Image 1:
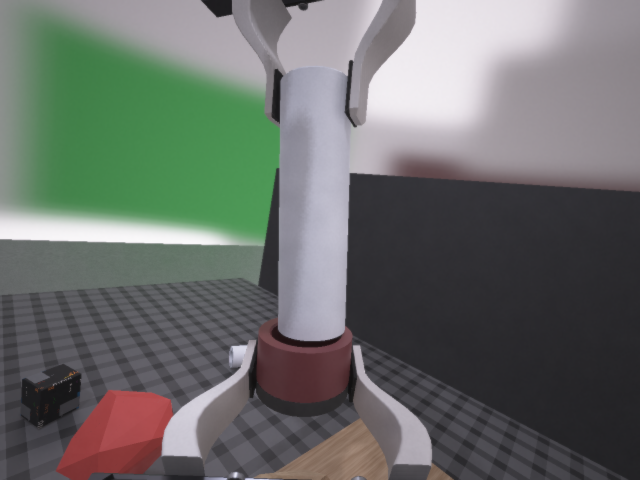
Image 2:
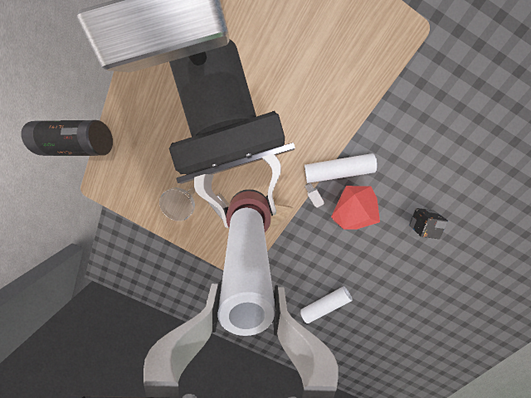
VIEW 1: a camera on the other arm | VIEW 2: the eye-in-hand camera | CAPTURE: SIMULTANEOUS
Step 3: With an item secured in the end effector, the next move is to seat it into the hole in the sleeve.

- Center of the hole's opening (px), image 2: x=248, y=219
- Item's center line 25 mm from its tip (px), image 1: x=312, y=274
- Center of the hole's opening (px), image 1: x=305, y=331
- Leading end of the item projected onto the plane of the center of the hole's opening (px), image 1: x=311, y=329
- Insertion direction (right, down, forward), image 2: [-0.02, -0.38, 0.92]
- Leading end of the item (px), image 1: x=311, y=327
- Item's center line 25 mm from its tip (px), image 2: x=246, y=236

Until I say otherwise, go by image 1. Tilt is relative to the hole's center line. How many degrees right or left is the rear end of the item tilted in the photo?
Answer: 3° left.
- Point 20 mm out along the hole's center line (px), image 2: x=247, y=229
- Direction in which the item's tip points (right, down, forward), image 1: [-0.02, 1.00, 0.09]

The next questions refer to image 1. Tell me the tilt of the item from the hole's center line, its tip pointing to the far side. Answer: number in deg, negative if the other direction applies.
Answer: -1
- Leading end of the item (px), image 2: x=246, y=222
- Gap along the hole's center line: 0.0011 m
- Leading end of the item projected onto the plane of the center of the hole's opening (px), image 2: x=246, y=222

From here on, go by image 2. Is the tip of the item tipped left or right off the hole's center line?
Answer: Left
